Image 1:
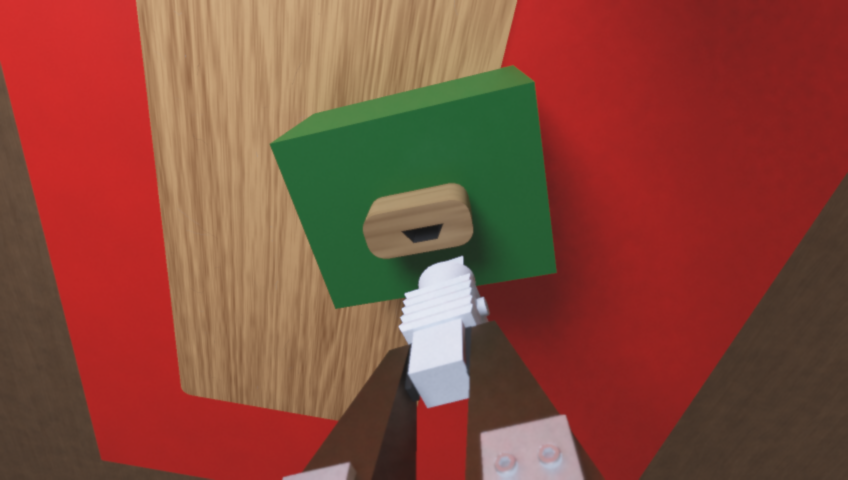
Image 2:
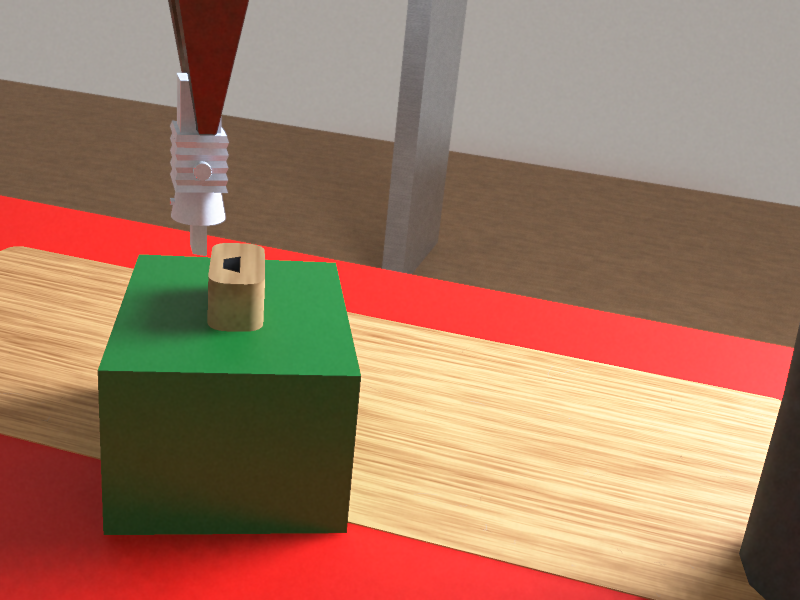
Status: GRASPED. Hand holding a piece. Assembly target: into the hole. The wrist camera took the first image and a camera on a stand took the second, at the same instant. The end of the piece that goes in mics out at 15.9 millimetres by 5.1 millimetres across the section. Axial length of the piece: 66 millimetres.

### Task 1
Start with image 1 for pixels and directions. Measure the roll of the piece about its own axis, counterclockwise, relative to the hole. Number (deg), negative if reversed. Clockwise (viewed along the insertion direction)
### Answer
9
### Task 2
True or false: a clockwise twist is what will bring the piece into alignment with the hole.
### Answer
True
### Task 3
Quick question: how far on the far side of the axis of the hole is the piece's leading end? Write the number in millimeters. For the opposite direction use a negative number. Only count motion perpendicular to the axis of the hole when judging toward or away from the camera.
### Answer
10.4
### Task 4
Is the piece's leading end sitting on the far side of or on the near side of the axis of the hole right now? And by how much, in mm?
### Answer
far side, 10.4 mm
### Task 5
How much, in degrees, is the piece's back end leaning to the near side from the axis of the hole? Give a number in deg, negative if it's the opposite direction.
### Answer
0
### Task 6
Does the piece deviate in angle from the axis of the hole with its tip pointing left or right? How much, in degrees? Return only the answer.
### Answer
0°
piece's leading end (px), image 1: (447, 266)
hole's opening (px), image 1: (423, 234)
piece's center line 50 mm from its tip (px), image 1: (445, 346)
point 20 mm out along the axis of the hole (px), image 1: (420, 256)
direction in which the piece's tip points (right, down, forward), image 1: [0.06, -0.46, 0.88]
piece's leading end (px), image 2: (197, 249)
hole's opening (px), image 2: (231, 264)
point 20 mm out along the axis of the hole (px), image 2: (233, 216)
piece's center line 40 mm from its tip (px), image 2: (198, 149)
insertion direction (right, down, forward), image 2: [-0.10, 0.92, 0.38]
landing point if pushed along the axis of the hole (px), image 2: (197, 269)
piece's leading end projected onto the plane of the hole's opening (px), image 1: (447, 256)
